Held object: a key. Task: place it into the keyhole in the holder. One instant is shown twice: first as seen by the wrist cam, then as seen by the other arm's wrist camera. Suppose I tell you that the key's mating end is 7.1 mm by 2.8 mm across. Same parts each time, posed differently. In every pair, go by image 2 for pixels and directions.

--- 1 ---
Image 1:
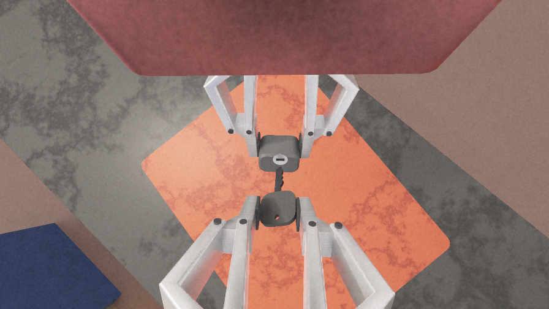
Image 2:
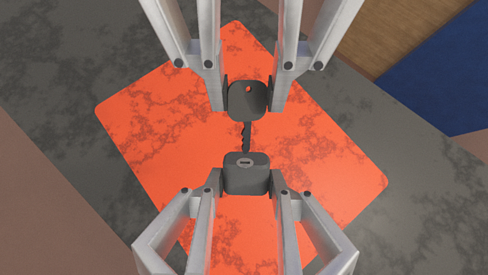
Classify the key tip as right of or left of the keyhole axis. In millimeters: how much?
0.4 mm left

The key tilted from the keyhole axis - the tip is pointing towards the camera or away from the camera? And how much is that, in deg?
0°

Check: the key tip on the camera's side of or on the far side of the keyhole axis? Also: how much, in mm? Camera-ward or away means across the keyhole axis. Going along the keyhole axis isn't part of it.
4.2 mm to the far side

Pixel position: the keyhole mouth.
(244, 162)

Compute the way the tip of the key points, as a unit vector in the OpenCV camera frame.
[-0.05, 0.89, 0.45]

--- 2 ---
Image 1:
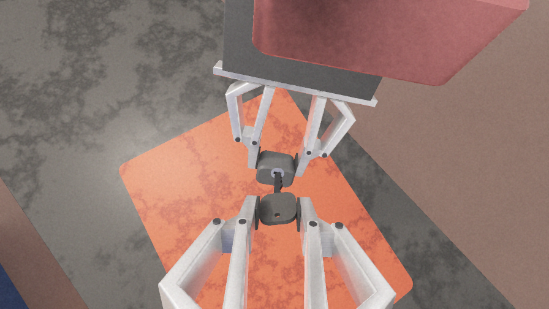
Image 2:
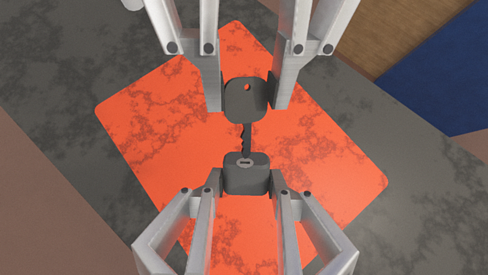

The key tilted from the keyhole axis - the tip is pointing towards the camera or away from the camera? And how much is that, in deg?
0°

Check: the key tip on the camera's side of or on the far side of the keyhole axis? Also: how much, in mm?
8.5 mm to the camera's side

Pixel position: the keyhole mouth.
(244, 162)

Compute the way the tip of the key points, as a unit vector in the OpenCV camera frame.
[-0.02, 0.89, 0.45]

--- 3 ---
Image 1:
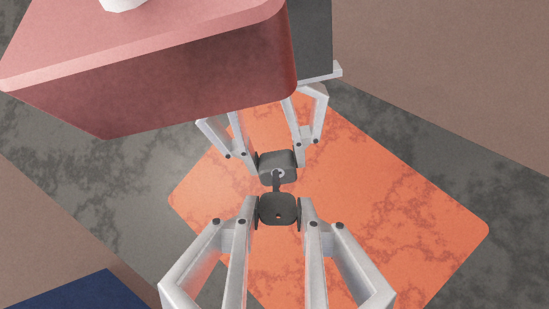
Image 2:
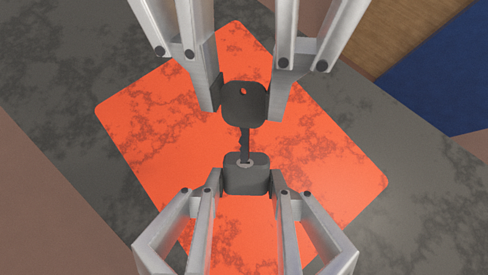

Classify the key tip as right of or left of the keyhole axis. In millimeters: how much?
0.9 mm left

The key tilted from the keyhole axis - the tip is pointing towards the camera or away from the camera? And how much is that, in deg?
1° away

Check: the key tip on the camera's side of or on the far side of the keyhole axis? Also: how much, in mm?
11.8 mm to the camera's side

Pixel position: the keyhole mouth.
(244, 162)

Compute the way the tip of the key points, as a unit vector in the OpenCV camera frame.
[0.00, 0.89, 0.46]

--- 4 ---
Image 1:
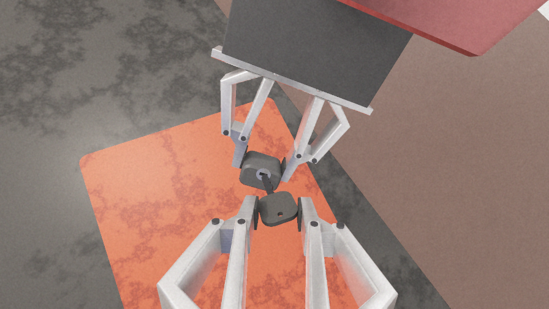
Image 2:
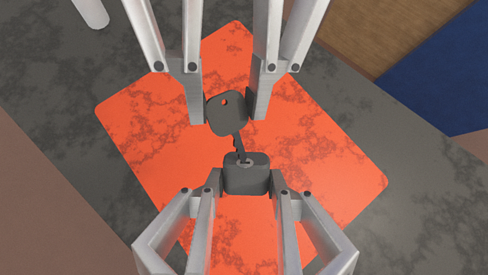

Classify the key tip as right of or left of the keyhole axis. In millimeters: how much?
1.2 mm left

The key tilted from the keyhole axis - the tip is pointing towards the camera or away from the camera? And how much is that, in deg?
3° away

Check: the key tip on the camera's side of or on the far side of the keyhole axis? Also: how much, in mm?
0.3 mm to the far side

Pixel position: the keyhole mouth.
(244, 162)

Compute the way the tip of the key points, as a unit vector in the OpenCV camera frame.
[0.26, 0.84, 0.48]

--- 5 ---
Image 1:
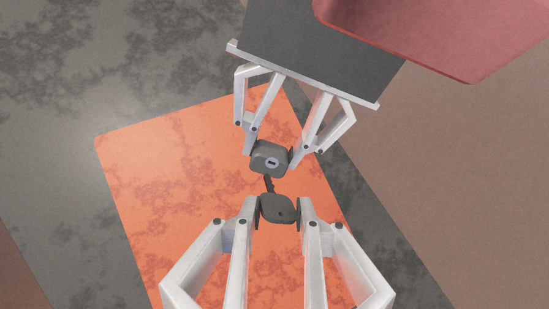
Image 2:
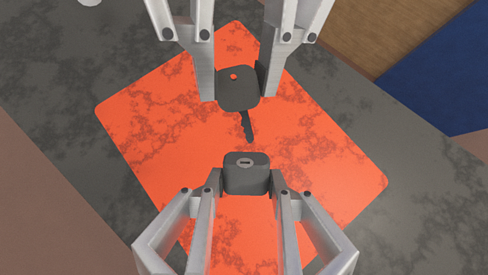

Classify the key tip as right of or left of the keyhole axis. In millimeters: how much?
3.5 mm right

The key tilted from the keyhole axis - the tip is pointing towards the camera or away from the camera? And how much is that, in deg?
7° away

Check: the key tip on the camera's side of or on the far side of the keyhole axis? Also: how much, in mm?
2.3 mm to the far side

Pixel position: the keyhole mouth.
(244, 162)

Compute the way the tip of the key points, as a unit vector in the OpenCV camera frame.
[0.22, 0.81, 0.54]

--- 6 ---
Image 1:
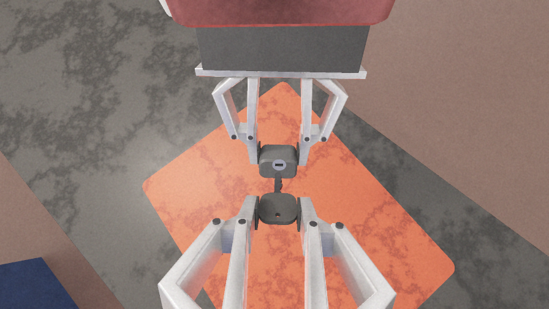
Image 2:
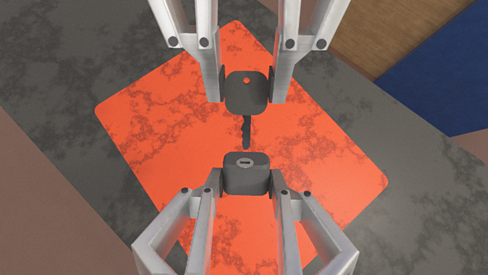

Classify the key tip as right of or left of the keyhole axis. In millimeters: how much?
0.0 mm

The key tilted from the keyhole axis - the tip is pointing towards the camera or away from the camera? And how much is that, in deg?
0°

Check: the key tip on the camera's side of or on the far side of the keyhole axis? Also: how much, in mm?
0.0 mm

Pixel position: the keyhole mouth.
(244, 162)

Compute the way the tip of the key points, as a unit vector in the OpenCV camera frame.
[-0.02, 0.89, 0.45]
